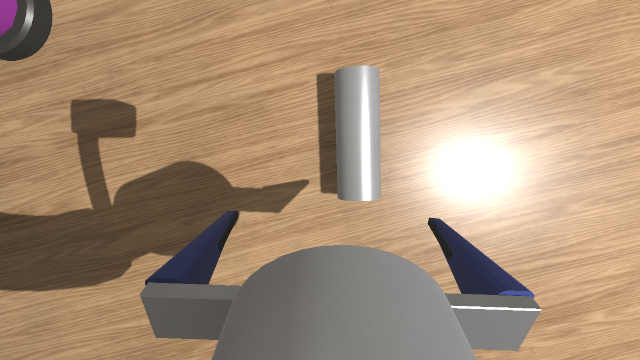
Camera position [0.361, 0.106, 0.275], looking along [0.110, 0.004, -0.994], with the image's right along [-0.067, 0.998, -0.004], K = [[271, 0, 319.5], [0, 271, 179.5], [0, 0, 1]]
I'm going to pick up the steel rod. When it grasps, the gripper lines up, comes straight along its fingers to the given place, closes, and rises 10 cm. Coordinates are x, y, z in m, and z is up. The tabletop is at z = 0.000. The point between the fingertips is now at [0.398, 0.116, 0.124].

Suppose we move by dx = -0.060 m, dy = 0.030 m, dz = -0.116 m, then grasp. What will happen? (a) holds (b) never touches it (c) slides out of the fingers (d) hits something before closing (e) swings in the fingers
a

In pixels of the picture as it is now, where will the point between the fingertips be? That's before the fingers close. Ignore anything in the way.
[363, 129]

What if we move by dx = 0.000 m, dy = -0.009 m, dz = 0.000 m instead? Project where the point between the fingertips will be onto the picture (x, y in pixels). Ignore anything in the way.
[317, 215]

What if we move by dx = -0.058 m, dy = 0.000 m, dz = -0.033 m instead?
[337, 120]

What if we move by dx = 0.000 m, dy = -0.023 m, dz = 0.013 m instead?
[290, 219]

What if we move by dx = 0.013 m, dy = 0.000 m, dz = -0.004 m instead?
[331, 236]

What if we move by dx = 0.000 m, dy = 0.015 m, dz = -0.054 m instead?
[349, 200]

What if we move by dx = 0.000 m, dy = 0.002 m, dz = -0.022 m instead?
[334, 208]

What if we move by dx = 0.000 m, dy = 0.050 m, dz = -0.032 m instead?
[403, 210]

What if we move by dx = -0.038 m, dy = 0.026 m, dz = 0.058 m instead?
[424, 155]
